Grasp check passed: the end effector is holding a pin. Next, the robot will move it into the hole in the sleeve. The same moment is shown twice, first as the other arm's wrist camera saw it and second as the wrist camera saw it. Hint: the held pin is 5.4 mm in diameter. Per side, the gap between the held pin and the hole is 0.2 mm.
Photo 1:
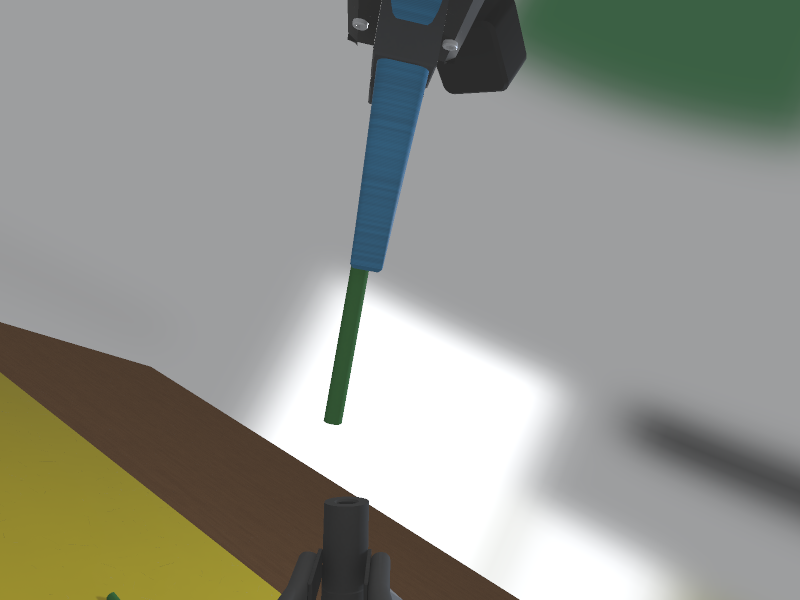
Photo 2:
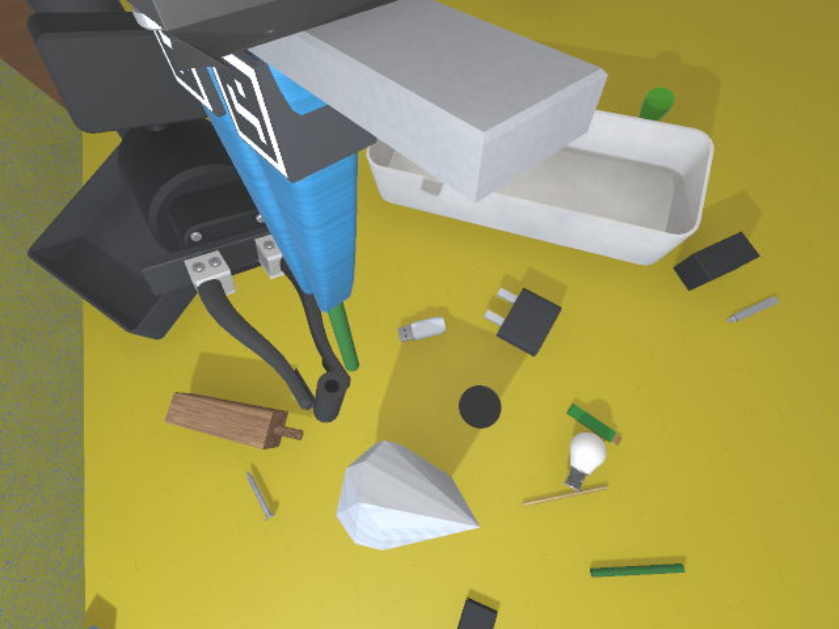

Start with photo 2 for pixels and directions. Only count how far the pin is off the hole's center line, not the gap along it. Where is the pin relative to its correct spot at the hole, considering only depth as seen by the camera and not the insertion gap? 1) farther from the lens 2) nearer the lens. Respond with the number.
1
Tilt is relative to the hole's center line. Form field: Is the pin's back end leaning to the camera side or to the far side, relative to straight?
The back end leans 2° to the far side.
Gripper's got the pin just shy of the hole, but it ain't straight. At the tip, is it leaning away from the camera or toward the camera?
Toward
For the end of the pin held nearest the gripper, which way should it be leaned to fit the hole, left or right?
right
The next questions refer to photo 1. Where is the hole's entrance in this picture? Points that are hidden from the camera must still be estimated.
[346, 501]
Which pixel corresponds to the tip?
[332, 421]
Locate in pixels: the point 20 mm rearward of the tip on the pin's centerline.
[344, 356]
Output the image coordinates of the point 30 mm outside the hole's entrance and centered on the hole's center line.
[349, 394]
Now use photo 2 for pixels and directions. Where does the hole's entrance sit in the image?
[332, 385]
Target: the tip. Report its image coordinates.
[352, 365]
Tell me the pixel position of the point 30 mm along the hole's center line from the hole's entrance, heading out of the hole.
[339, 357]
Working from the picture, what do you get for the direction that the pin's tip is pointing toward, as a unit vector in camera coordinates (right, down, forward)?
[0.00, 0.57, 0.82]
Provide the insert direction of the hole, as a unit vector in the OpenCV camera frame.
[-0.26, 0.49, 0.83]
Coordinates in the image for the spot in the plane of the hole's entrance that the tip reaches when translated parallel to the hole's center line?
[345, 385]
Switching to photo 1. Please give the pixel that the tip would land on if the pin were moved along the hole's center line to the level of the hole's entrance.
[330, 499]
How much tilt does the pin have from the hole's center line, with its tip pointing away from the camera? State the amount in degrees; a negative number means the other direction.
14
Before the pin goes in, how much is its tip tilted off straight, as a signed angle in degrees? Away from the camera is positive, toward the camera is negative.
+14°
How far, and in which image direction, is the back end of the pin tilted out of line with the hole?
8° to the right
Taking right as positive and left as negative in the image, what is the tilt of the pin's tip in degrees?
-8°
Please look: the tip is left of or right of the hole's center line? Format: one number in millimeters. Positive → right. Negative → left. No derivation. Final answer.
-4.7
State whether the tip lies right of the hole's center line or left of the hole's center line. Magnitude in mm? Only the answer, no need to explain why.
4.7 mm left
